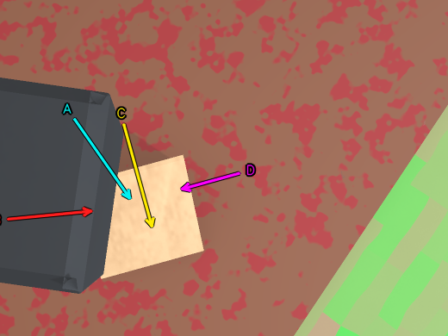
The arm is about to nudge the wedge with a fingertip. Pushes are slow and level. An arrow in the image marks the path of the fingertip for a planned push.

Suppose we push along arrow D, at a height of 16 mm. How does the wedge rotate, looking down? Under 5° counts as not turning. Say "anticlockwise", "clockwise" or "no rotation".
no rotation
